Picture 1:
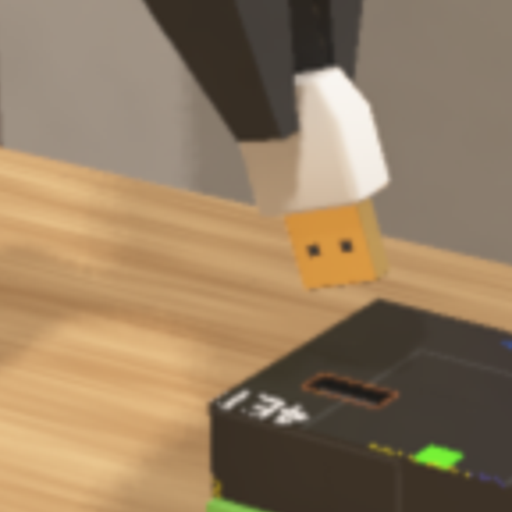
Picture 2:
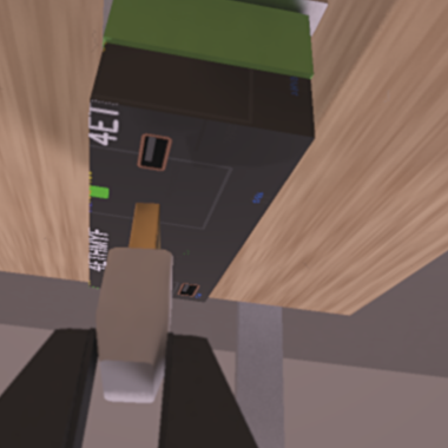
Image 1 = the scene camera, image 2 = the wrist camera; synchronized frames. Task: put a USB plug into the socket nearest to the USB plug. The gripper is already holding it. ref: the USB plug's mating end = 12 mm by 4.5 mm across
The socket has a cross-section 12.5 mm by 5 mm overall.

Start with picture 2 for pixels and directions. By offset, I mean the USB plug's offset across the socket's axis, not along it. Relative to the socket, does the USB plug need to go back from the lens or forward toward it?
Back from the lens, 0.9 mm.
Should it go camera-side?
No.
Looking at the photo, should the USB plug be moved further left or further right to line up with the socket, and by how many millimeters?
Further left, 1.1 mm
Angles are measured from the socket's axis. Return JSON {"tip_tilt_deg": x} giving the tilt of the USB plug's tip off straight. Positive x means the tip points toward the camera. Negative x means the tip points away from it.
{"tip_tilt_deg": -17}
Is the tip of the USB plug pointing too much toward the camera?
No
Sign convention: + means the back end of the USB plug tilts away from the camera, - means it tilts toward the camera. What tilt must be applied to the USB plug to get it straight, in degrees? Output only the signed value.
+17
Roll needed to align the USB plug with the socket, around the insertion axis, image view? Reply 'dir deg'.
cw 8
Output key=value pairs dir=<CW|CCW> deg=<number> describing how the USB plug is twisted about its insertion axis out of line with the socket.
dir=CCW deg=8
